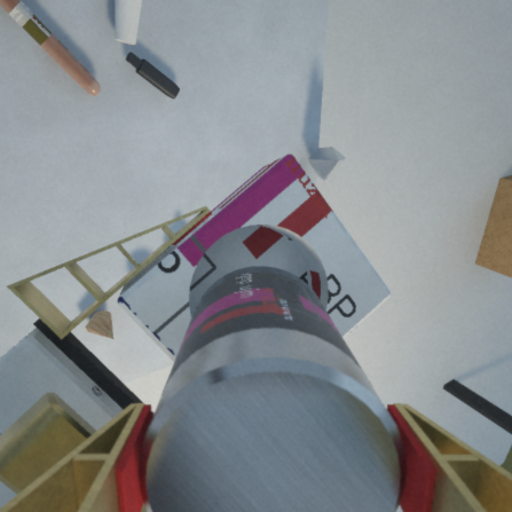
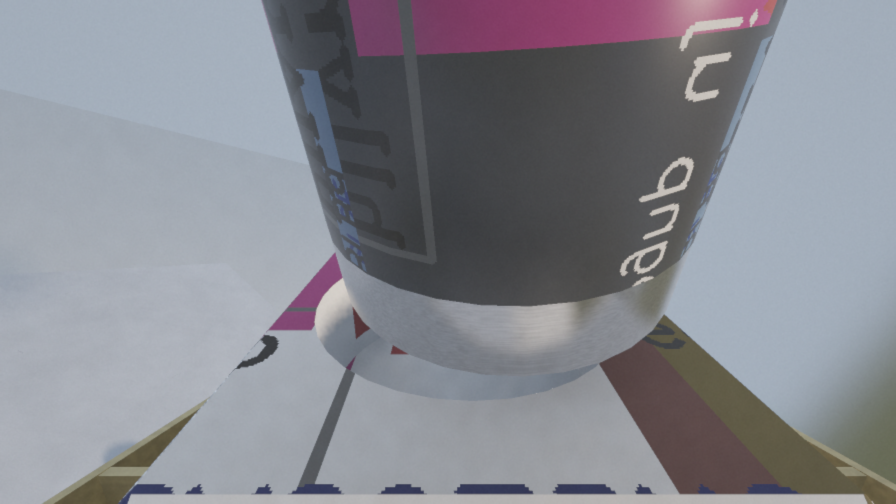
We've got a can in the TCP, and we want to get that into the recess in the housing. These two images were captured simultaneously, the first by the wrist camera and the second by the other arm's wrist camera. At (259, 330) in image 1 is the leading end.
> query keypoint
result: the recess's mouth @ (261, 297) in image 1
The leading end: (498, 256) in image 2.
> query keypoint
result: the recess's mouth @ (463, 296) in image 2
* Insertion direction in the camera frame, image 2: [0.00, 0.94, 0.35]
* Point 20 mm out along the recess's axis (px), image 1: (274, 306)
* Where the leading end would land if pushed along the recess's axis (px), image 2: (494, 321)
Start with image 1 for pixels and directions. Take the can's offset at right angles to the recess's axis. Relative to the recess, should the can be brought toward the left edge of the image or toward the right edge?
It should be brought toward the right edge.
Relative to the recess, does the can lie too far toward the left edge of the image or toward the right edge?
It lies too far toward the left edge.
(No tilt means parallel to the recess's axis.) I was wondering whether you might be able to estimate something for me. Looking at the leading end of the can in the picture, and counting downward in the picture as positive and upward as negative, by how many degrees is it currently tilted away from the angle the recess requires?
-6°
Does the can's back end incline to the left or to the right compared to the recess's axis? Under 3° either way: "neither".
Left
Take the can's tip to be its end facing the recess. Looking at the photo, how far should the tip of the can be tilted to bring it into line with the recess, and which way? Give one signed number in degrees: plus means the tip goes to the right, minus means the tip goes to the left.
-13°
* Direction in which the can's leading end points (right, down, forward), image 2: [0.06, 0.83, 0.56]
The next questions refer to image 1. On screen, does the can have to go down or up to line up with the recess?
Up
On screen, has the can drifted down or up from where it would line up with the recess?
Down
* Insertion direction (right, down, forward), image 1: [-0.22, -0.16, 0.96]
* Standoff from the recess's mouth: 0.014 m
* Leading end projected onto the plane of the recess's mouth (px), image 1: (251, 322)
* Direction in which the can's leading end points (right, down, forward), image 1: [0.01, -0.26, 0.97]
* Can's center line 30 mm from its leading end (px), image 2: (502, 79)
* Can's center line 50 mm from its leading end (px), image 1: (264, 391)
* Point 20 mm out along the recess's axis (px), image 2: (465, 211)
